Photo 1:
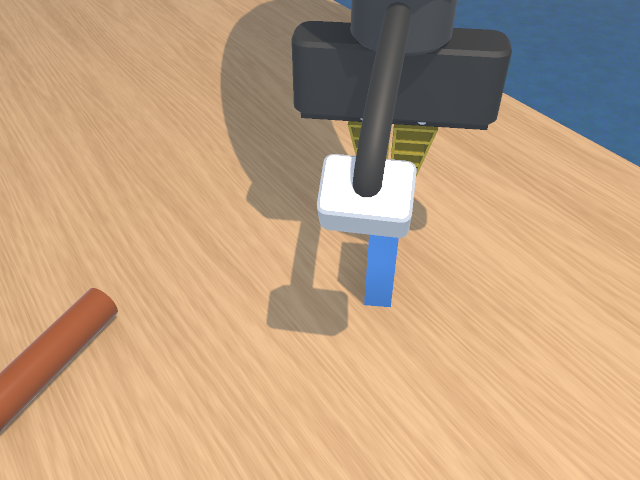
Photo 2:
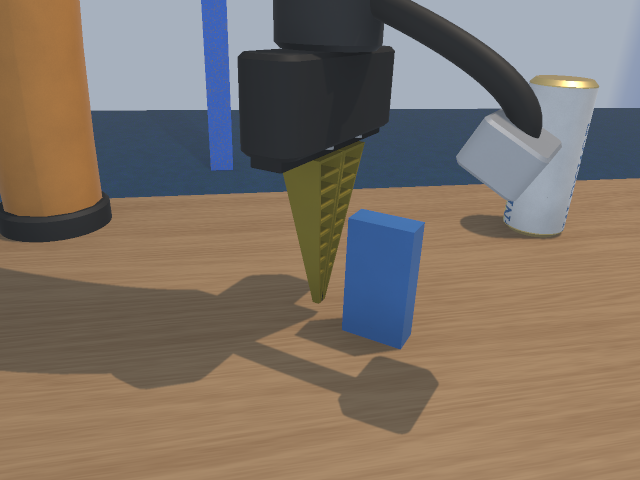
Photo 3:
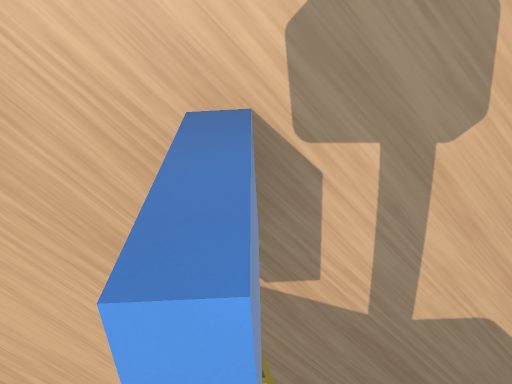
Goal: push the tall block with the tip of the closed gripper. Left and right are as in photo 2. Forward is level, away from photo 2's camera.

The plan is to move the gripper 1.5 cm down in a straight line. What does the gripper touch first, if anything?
The table
